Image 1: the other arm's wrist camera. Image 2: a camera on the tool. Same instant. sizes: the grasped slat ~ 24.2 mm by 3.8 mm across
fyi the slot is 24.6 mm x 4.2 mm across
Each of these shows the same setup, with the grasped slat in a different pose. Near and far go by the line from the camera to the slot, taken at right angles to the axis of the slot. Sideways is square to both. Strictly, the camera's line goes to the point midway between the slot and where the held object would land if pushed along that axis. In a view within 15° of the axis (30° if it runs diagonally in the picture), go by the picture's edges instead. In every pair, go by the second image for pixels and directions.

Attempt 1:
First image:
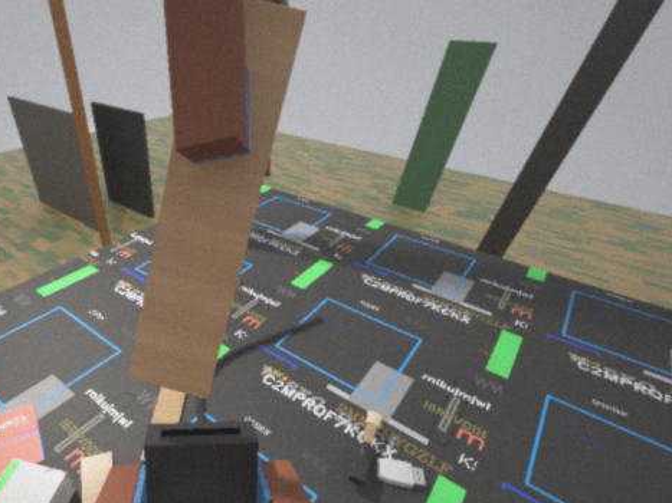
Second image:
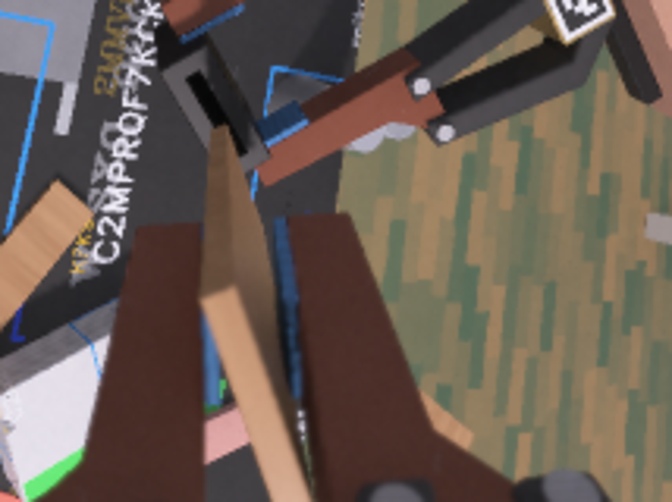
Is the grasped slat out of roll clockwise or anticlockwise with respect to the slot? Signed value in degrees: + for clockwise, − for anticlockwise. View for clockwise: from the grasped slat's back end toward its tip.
9
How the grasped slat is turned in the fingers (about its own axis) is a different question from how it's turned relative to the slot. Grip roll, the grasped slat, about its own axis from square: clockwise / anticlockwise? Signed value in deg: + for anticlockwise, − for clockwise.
18
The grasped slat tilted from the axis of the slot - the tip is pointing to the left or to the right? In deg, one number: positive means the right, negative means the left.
3

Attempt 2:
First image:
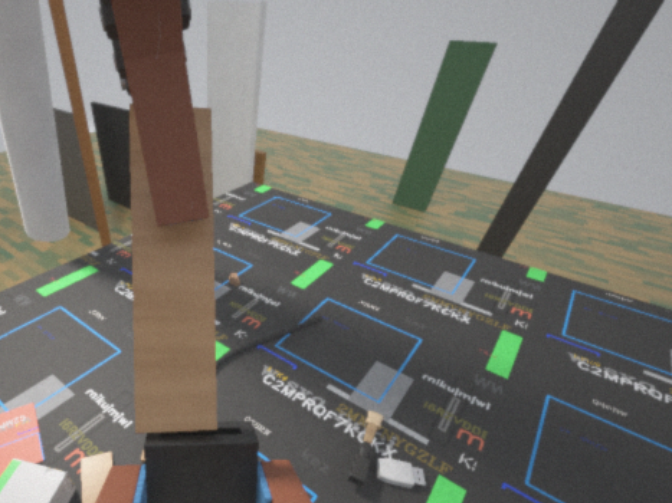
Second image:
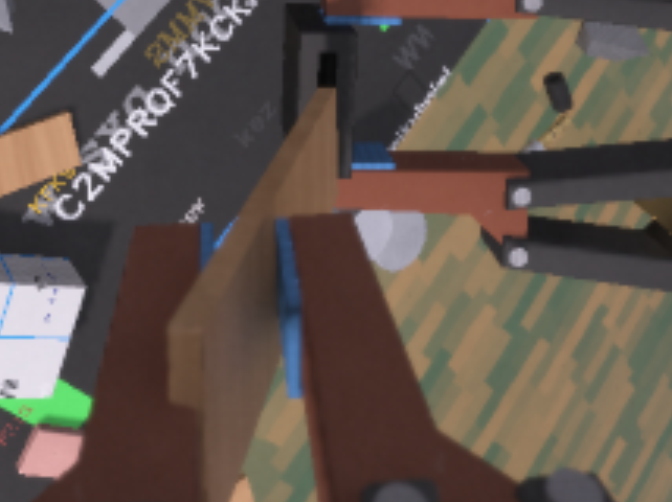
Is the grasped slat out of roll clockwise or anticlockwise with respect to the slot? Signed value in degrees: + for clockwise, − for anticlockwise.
-3
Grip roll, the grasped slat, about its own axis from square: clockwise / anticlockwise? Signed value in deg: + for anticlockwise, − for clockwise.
0
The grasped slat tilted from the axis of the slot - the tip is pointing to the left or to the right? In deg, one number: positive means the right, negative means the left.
15

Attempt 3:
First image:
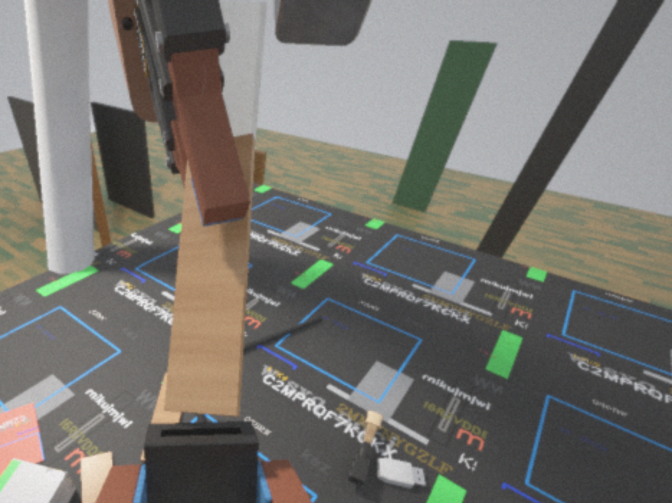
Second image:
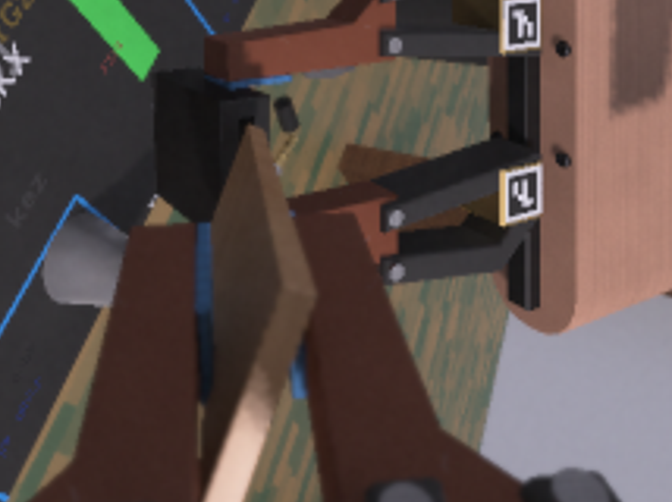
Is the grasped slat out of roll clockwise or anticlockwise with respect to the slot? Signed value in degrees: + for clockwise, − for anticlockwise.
23
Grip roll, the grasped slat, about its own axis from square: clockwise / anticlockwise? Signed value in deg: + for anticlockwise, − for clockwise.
-23
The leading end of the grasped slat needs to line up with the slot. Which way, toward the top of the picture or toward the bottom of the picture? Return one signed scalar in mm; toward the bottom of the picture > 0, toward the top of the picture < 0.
-2.6
